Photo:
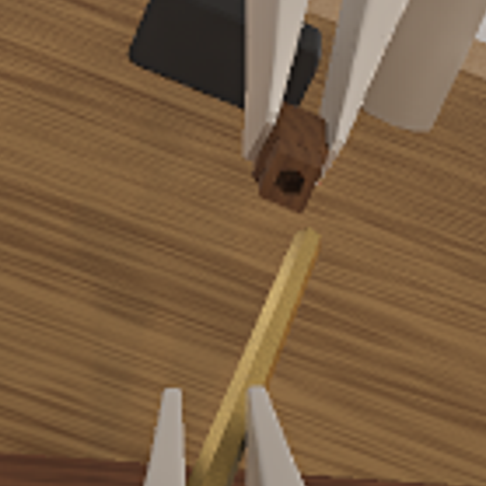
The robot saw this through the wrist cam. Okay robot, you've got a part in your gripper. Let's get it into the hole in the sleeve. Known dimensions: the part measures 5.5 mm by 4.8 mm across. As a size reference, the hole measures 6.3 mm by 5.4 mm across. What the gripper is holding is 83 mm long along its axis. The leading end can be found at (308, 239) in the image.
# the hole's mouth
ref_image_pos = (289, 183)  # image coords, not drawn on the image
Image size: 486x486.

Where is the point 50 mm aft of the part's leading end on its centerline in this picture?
(253, 377)
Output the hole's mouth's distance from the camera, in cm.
25.3 cm
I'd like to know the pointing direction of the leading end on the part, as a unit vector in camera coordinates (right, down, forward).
[0.29, -0.21, 0.93]
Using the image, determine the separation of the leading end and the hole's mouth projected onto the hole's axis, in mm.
21.1 mm
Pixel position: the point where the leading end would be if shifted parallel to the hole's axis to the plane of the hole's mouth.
(307, 189)
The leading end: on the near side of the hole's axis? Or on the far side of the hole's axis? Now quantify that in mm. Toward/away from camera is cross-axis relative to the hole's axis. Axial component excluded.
far side, 1.4 mm
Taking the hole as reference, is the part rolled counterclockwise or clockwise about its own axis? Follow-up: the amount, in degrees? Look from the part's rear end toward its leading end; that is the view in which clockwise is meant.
Hard to tell from this view: somewhere between 0° and 34° counterclockwise. A closer look or another angle would help.
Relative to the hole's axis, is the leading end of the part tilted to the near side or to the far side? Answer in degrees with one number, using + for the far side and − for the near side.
4
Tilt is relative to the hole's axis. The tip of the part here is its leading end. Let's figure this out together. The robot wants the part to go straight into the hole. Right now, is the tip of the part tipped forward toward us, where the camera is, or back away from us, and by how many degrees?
Back away from us, 4 degrees.
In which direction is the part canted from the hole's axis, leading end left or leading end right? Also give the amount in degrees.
right, 10°
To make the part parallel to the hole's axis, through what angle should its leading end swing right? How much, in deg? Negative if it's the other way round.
-10
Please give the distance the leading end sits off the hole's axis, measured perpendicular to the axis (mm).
4.0 mm
